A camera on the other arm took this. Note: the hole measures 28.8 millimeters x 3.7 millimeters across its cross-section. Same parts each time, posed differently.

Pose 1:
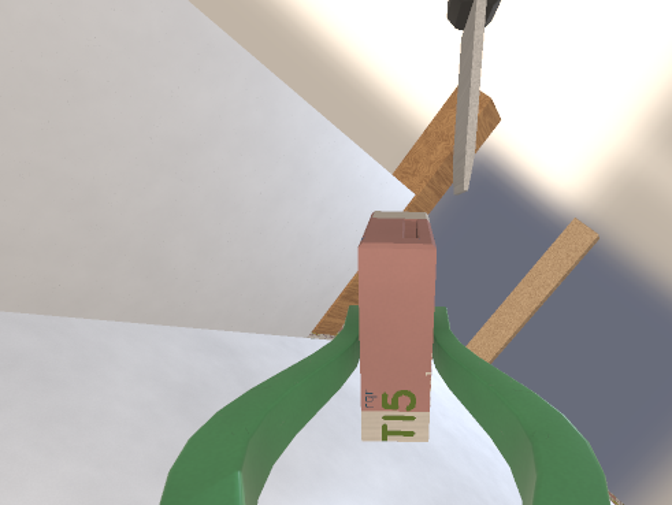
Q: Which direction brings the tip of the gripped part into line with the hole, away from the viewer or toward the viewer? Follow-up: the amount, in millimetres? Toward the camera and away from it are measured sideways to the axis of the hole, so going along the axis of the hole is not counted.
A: 15 mm away
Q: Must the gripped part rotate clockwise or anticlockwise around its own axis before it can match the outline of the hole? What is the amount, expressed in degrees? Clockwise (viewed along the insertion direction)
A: 0.5° clockwise
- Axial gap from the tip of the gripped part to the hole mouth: 12 mm

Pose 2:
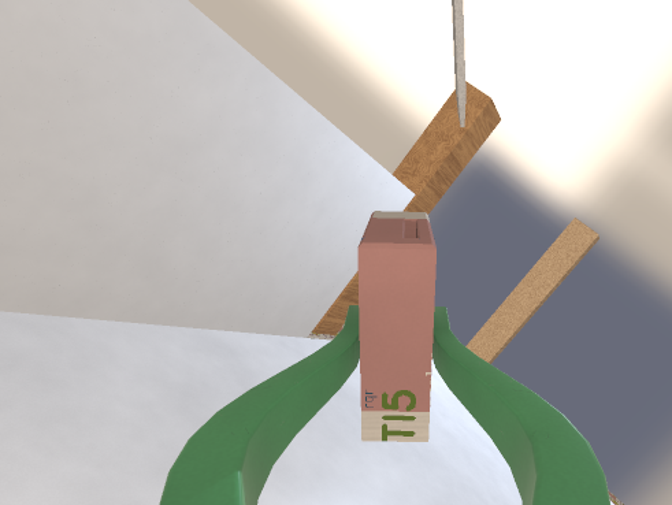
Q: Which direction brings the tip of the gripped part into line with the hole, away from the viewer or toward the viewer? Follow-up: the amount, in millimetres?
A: 11 mm toward
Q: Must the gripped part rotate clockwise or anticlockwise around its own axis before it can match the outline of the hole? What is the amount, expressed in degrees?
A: 3.7° anticlockwise
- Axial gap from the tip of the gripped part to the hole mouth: 29 mm

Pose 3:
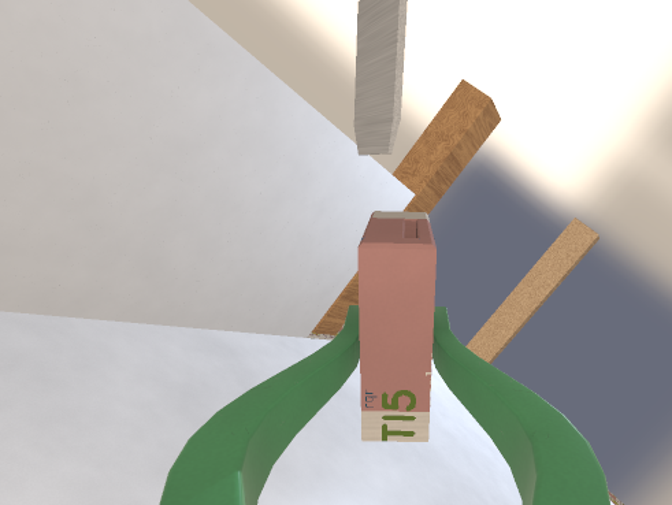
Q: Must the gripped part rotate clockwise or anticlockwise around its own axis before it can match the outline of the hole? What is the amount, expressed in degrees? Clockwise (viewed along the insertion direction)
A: 26.3° clockwise
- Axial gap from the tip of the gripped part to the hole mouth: 20 mm
